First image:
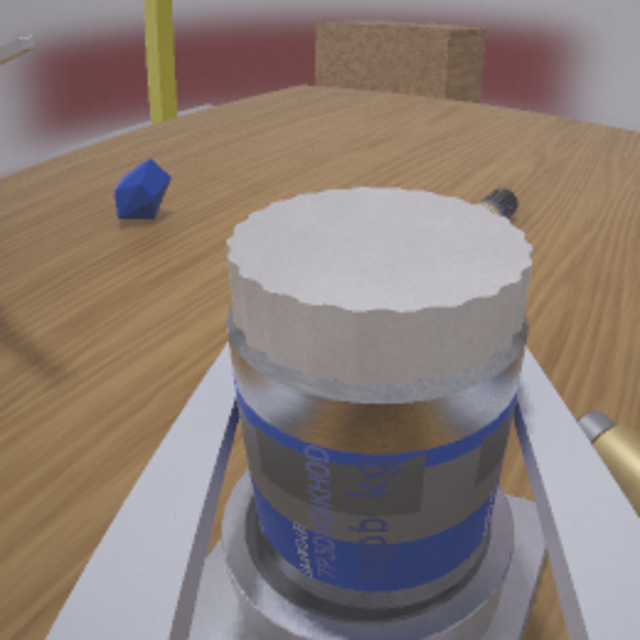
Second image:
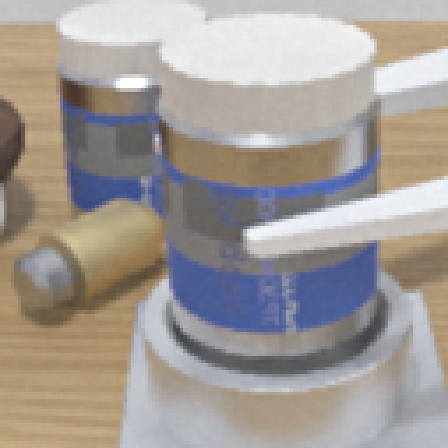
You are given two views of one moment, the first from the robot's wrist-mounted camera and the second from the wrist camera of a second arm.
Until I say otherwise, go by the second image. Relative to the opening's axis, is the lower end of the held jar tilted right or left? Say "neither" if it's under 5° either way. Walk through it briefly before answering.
Lower end at x=274, y=306
50 mm back along its center line: x=269, y=128
If it were straight, that would be at x=270, y=129
The difference has a component of 0.9 px left
At about 4.14 px/mm, that's 0.9 / 4.14 = 0.2 mm
Its upper end leans asin(0.2 / 50) = 0° that way
Answer: neither
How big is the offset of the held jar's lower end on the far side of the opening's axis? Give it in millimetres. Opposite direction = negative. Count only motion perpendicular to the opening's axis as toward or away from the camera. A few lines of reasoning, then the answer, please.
The second image: lower end at x=274, y=306, opening at x=276, y=310
The first image: lower end at x=374, y=517, opening at x=367, y=517
Let g be the gap along the axis, d the offset away from the second image's camera, and s the offset to the right in the second image
s ≈ -0.5 mm
In the second image it looks 1.2 mm out along the axis: 0.85 g + 0.53 d = 1.2
In the first image it looks 1.7 mm across the axis (right is positive): 0.9 d - 0.43 s = 1.7
Solving: g = 0.4 mm, d = 1.6 mm
Answer: 1.6
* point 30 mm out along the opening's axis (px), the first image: x=366, y=424
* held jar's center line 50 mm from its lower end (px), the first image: x=377, y=341
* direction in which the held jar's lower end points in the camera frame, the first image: [-0.06, 0.86, 0.51]
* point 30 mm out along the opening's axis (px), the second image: x=274, y=207
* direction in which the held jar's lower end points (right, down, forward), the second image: [-0.02, 0.91, 0.41]
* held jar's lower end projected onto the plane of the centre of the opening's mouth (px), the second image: x=274, y=307
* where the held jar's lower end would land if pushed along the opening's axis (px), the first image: x=374, y=518
